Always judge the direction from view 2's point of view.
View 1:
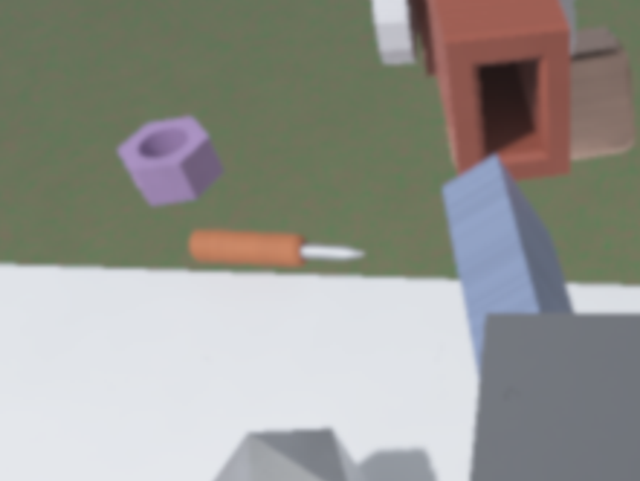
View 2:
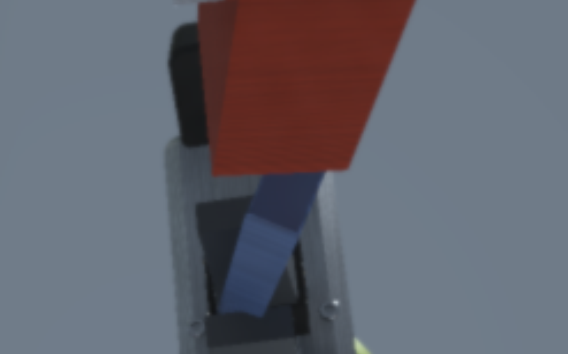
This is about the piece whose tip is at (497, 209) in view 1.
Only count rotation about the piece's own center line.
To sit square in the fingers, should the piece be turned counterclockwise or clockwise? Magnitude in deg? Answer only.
counterclockwise, 27°
